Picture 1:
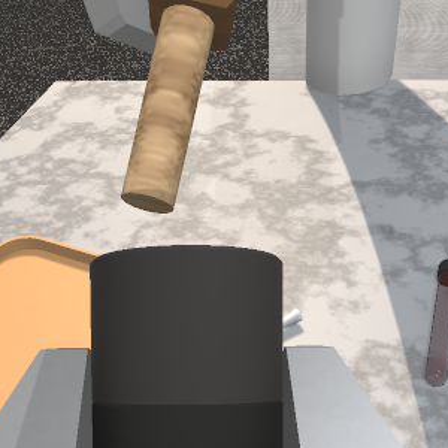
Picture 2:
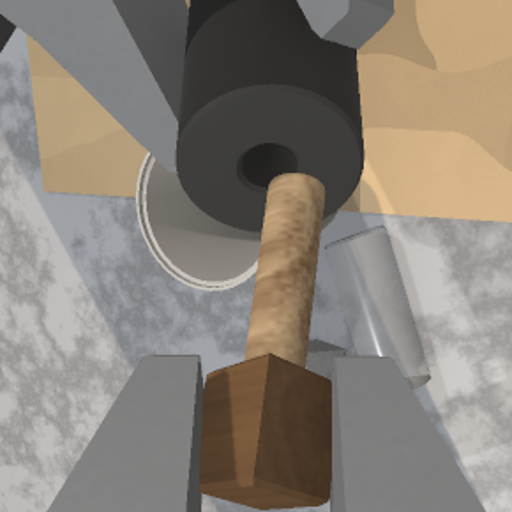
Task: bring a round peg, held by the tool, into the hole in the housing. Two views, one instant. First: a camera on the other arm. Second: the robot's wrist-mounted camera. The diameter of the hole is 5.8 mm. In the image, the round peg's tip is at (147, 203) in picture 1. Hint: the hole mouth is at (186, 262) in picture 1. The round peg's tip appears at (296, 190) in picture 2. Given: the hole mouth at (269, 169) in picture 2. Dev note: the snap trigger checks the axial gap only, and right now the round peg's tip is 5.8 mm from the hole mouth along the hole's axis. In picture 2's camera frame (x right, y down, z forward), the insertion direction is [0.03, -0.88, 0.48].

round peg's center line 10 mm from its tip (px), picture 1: (169, 105)
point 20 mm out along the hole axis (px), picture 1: (184, 57)
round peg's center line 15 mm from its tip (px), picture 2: (278, 337)
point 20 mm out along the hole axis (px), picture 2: (268, 332)
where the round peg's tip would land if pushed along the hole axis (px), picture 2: (296, 146)
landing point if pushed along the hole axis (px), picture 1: (147, 262)
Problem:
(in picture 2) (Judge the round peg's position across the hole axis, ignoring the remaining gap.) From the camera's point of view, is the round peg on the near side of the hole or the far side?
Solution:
The near side.
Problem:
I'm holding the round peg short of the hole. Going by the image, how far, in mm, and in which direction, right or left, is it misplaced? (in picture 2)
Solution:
2.6 mm, right
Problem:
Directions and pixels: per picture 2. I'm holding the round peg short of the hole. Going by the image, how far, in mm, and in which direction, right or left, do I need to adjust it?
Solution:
2.6 mm, left
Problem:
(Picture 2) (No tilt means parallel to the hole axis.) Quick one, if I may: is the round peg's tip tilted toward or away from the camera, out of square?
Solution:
Toward
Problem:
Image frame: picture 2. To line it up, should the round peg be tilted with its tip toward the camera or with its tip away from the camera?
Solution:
Tilt it 12° with its tip away from the camera.
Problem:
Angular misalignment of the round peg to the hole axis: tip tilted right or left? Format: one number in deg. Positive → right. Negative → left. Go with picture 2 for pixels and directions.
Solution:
7
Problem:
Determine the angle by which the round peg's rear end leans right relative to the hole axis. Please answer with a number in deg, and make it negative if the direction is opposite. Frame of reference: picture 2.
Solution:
-7
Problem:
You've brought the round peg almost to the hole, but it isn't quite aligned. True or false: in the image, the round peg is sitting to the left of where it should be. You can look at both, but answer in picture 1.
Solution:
True
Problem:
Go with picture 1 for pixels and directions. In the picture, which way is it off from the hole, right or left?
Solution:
left
